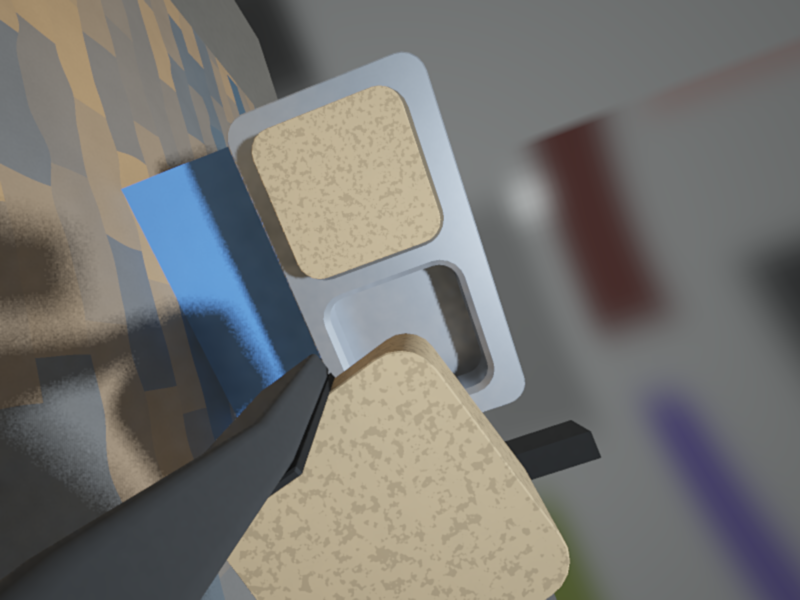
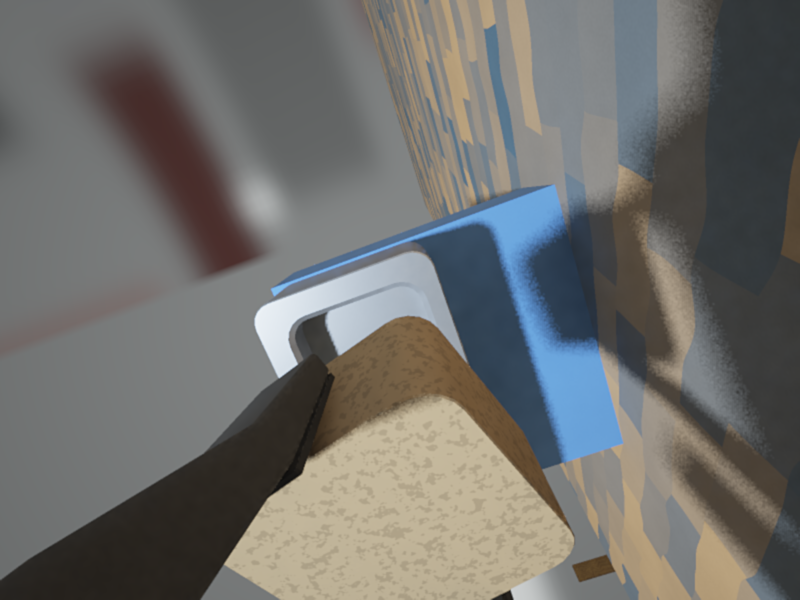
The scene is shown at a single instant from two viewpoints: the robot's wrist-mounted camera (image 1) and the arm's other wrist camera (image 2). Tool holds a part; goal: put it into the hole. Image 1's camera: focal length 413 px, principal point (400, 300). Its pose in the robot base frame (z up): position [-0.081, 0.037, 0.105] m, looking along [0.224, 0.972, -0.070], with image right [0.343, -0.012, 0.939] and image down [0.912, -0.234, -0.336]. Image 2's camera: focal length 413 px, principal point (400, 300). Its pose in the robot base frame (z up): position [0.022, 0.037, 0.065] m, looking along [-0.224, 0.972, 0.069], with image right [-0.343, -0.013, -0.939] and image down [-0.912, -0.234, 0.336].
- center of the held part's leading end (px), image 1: (391, 470)
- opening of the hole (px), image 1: (410, 345)
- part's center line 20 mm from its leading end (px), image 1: (382, 521)
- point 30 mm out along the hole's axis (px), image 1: (414, 379)
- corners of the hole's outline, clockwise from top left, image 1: (322, 306), (453, 259), (494, 381), (372, 422)
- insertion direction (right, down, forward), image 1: [-0.01, -0.23, 0.97]
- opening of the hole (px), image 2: (374, 365)
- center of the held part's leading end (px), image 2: (391, 441)
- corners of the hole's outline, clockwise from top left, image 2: (286, 327), (415, 281), (458, 400), (338, 441)
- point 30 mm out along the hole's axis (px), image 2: (370, 404)
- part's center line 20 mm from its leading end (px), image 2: (397, 523)
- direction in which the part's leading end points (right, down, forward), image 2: [-0.08, -0.42, 0.91]
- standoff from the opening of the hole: 61.5 mm
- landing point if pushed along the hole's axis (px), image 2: (392, 345)
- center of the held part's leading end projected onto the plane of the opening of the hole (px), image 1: (392, 364)
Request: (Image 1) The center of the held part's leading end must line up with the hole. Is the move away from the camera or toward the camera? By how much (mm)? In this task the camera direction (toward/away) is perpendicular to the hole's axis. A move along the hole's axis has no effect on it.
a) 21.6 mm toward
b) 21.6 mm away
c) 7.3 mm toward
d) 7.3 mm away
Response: c
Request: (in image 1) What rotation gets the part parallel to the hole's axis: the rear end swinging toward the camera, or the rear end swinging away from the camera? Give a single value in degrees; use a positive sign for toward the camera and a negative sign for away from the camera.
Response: -11
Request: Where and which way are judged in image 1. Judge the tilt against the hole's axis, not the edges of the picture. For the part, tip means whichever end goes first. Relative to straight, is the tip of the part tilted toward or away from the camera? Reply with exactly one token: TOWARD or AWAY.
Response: AWAY
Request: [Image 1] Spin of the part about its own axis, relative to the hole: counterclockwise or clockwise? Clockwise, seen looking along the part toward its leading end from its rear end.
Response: counterclockwise
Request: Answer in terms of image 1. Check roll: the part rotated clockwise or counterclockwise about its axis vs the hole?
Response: counterclockwise
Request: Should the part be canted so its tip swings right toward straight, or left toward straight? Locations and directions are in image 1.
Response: Left
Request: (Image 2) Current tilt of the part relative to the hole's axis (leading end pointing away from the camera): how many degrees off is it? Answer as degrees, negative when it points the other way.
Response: -11
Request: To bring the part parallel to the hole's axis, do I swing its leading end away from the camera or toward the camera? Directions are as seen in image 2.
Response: away
